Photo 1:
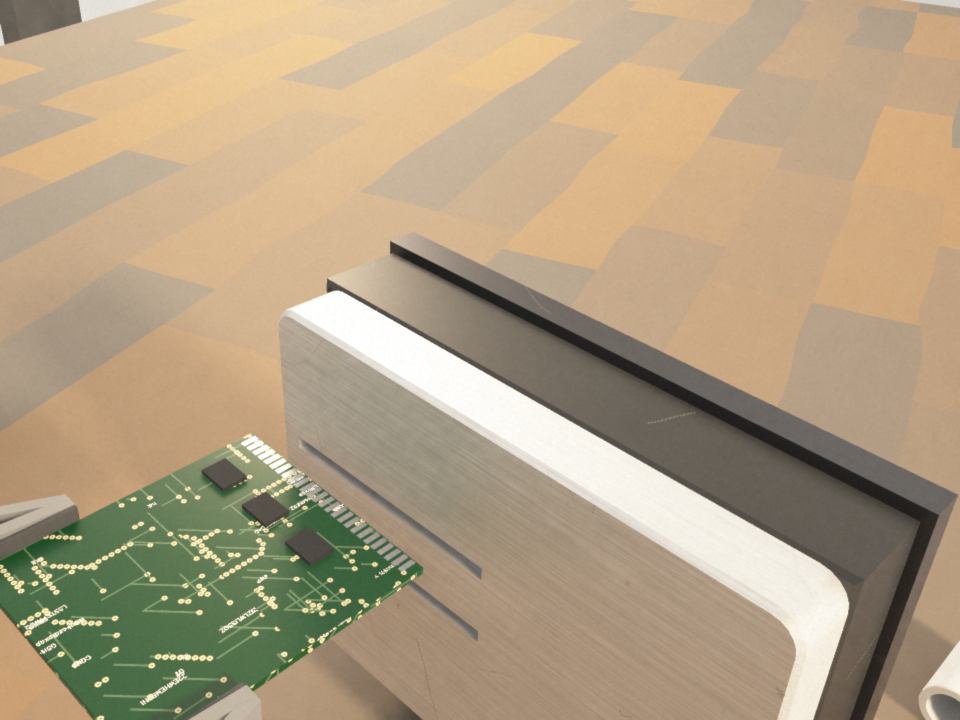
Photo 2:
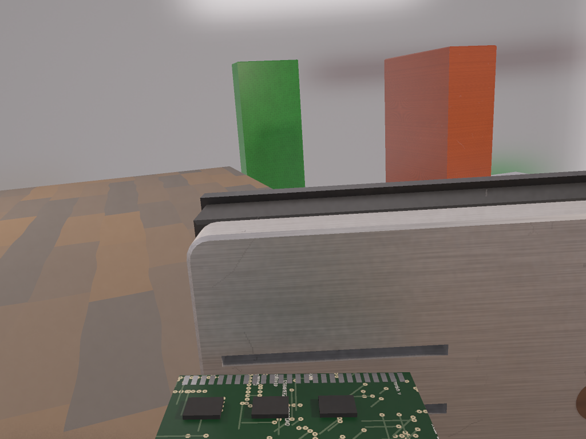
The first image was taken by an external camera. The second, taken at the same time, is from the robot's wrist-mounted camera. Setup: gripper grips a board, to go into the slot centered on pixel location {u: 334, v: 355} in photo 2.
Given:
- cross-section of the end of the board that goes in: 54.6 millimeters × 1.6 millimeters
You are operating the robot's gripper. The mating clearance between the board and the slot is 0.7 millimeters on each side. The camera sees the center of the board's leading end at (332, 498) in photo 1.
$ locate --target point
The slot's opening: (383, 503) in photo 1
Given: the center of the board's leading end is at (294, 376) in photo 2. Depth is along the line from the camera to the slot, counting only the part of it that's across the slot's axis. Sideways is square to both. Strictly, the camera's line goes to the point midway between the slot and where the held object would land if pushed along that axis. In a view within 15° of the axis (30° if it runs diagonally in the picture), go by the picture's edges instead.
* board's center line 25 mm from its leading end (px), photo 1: (230, 557)
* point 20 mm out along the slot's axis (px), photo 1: (304, 549)
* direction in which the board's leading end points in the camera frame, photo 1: [0.69, -0.37, 0.63]
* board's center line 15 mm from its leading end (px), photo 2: (295, 418)
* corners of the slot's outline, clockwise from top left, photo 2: (221, 355), (448, 344), (448, 355), (222, 366)
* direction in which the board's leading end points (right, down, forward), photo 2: [-0.01, -0.26, 0.97]
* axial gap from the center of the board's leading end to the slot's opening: 0.005 m
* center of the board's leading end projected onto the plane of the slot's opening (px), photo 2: (294, 363)
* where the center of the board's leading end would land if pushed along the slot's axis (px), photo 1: (352, 487)

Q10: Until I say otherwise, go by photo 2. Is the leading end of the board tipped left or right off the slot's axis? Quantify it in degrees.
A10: 1° left

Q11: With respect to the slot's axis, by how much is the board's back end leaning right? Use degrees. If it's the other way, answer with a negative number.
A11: 1

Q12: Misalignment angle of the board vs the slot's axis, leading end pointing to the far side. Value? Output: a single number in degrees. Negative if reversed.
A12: -1

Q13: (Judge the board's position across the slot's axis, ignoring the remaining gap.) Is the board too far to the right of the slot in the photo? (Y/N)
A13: N

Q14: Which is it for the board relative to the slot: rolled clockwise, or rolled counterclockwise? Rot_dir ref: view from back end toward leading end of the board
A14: clockwise

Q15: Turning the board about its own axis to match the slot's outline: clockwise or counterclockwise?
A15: counterclockwise

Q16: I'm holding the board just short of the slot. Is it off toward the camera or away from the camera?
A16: It's off away from the camera.
